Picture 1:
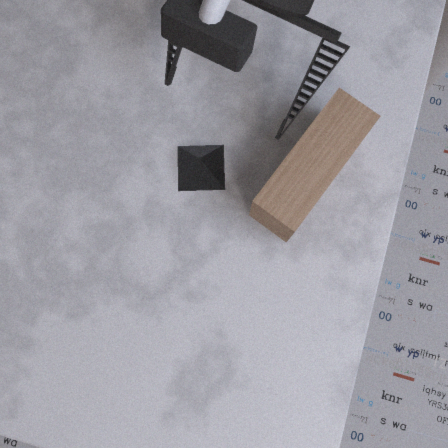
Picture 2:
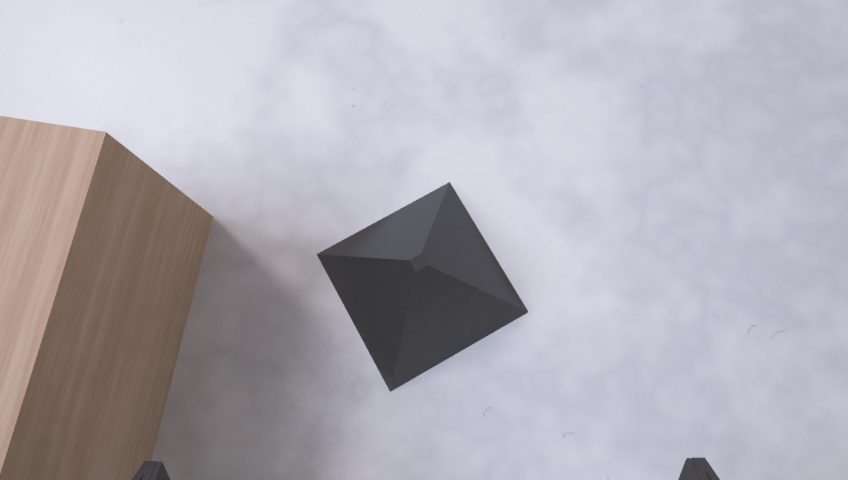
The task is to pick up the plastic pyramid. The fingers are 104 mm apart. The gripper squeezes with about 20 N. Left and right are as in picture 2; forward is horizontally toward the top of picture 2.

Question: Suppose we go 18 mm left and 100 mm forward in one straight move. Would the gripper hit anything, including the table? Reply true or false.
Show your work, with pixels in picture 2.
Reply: Path of the gripper's tip: (423, 470) to (347, 30)
Height above the table: 38 mm to 38 mm
After 40 mm, a finger hits the block at (33, 362).
Answer: true
